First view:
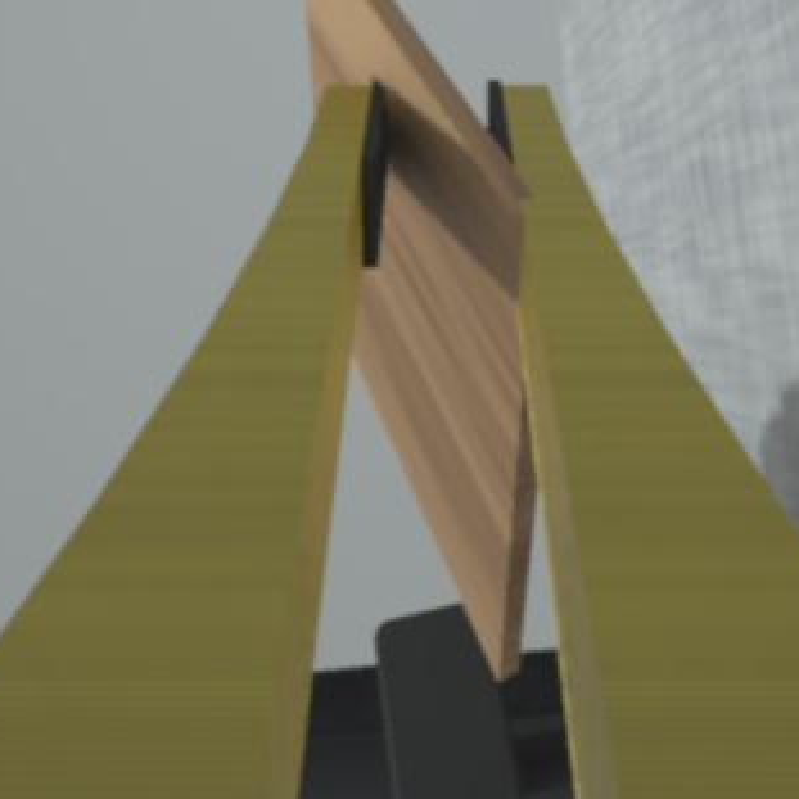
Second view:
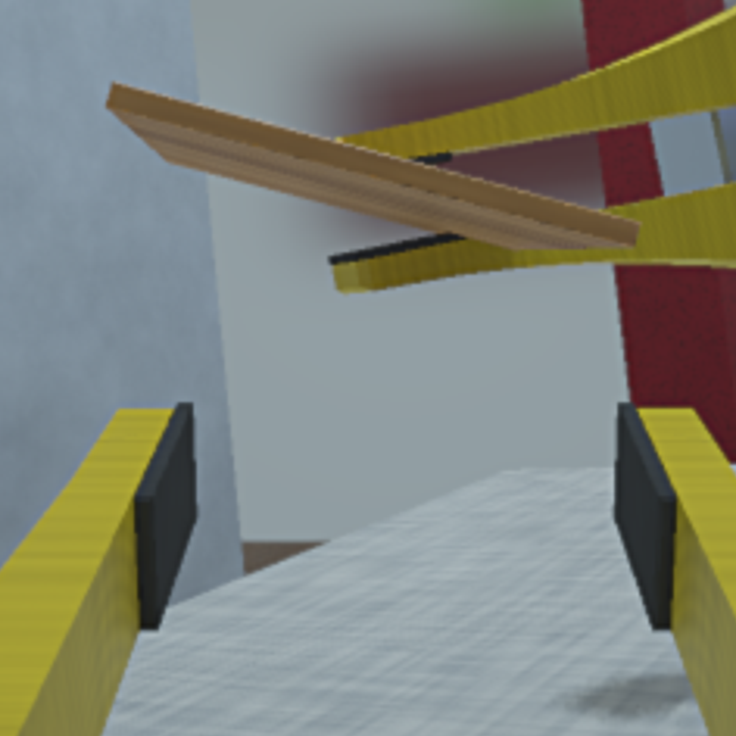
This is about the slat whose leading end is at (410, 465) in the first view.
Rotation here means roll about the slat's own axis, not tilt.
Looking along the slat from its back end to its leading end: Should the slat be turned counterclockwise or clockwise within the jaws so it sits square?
clockwise
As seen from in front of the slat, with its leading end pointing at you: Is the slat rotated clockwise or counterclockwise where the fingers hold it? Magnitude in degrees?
clockwise, 26°
